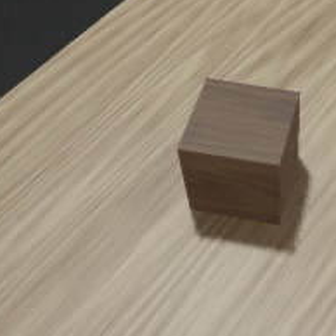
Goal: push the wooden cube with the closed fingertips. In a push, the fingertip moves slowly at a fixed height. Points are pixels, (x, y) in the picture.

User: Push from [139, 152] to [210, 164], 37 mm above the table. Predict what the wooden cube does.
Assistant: It slides, and turns counterclockwise by about 20° (seen from above).

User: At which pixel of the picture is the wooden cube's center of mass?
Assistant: [243, 152]

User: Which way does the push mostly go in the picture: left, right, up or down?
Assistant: right
